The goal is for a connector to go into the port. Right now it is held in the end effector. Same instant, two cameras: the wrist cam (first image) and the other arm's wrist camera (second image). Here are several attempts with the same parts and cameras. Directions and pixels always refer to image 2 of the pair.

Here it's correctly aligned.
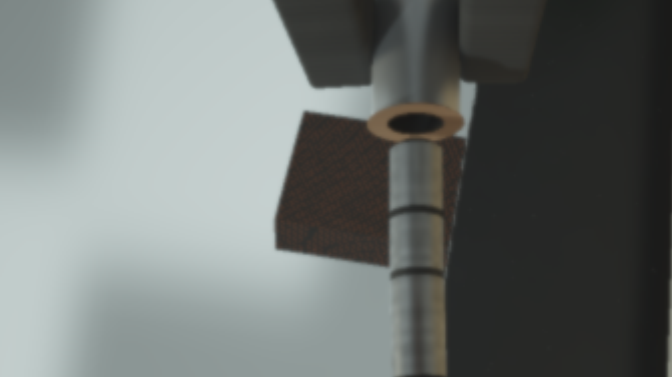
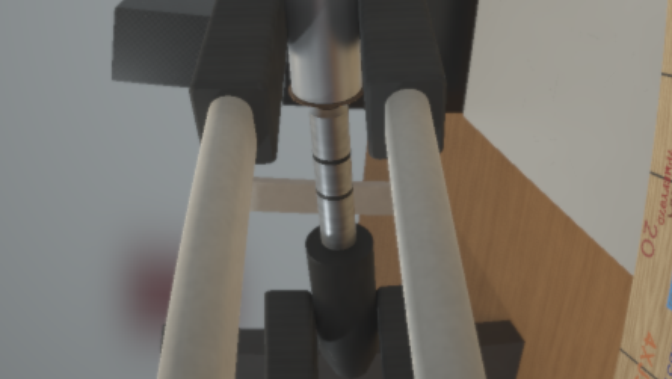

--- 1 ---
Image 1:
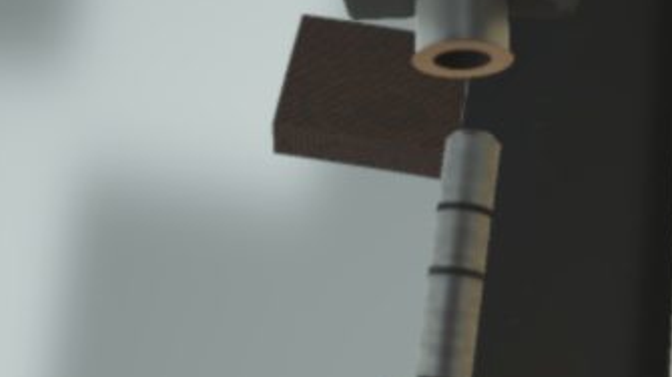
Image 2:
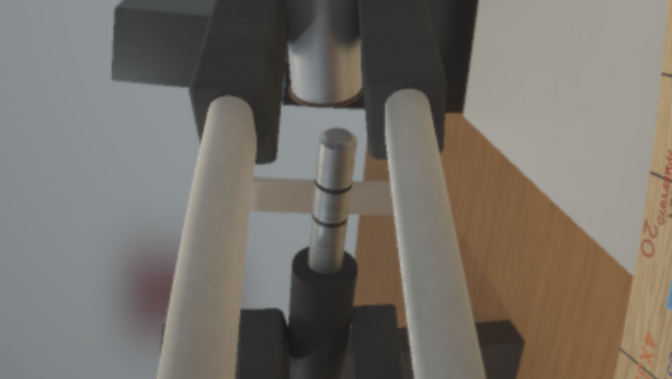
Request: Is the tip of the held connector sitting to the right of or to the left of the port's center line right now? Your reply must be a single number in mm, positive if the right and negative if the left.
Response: 1.4

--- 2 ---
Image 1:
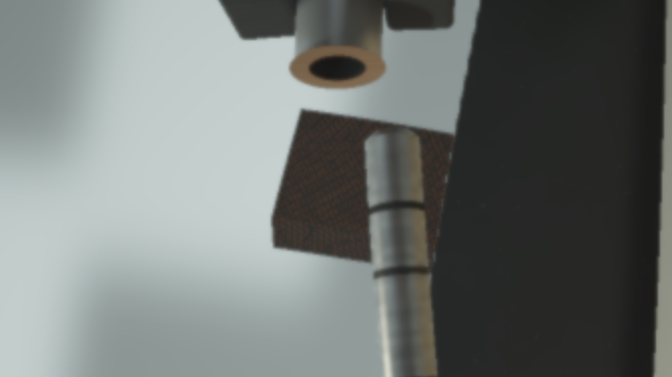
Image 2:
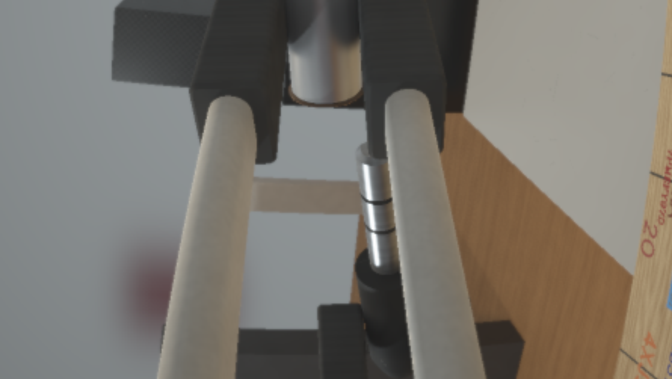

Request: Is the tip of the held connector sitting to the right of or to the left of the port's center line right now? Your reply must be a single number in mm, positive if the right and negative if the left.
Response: 7.0

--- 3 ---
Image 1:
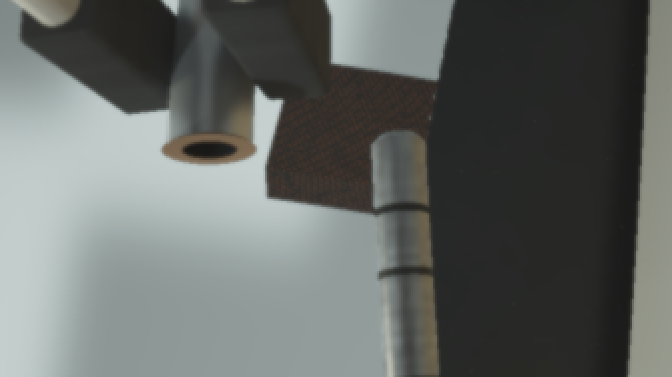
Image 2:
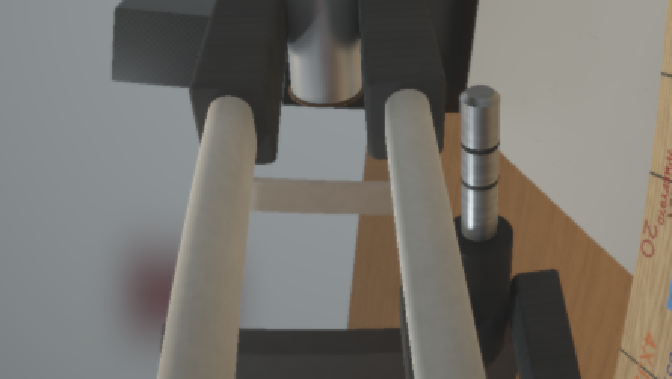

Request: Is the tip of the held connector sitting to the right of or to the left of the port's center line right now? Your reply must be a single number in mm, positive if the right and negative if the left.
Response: 23.9
